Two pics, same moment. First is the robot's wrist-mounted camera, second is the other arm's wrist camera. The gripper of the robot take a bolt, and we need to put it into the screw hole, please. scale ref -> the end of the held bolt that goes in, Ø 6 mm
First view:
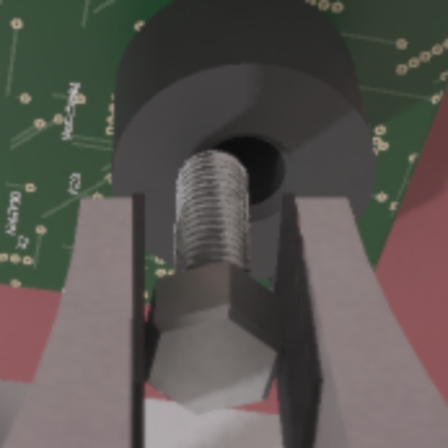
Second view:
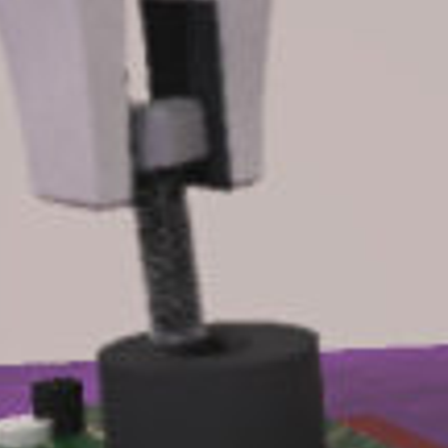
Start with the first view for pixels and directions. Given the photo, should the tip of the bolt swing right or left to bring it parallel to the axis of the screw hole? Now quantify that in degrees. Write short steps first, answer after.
Tip at (212, 178)
20 mm back along its center line: (212, 334)
If it were straight, that would be at (223, 339)
The difference has a component of 11.2 px left
At about 13.86 px/mm, that's 11.2 / 13.86 = 0.8 mm
Its back end leans asin(0.8 / 20) = 2° that way, so its tip points right
So: 2 degrees left

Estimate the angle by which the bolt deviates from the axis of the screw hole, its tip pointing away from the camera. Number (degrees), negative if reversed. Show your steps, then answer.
Tip at (212, 178)
20 mm back along its center line: (212, 334)
If it were straight, that would be at (223, 339)
The difference has a component of 5.8 px towards the camera
At about 10.18 px/mm, that's 5.8 / 10.18 = 0.6 mm
Its back end leans asin(0.6 / 20) = 2° that way, so its tip points away from the camera
So: 2

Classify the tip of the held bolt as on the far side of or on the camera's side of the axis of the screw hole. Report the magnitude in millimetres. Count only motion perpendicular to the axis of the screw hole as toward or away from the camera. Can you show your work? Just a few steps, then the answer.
The first view: tip at (212, 178), screw hole at (243, 179)
The second view: tip at (178, 336), screw hole at (207, 345)
Let g be the gap along the axis, d the offset away from the first view's camera, and s the offset to the right in the first view
s ≈ -2.6 mm
In the first view it looks -0.4 mm out along the axis: 0.58 g + 0.81 d + 0.02 s = -0.4
In the second view it looks 1.1 mm out along the axis: 0.98 g - 0.17 d + 0.13 s = 1.1
Solving: g = 1.2 mm, d = -1.3 mm
So: 1.3 mm to the camera's side
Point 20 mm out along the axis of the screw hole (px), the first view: (260, 337)
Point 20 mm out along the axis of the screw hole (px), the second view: (191, 149)
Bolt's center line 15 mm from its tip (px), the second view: (158, 190)
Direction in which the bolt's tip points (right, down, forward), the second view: [0.12, 0.97, 0.19]
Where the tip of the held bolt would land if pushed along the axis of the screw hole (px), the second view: (179, 348)
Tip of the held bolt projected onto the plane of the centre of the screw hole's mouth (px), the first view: (211, 170)
